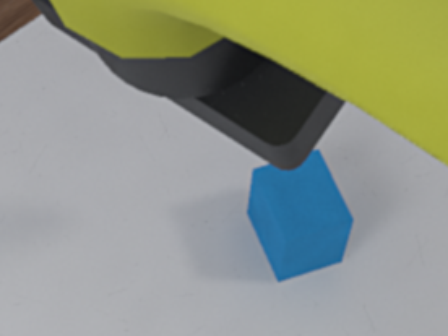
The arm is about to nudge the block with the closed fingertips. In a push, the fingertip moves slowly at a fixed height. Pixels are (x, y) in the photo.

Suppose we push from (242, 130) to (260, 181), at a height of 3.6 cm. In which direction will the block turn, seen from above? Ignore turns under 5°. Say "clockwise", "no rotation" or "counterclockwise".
counterclockwise

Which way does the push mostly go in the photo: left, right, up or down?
down
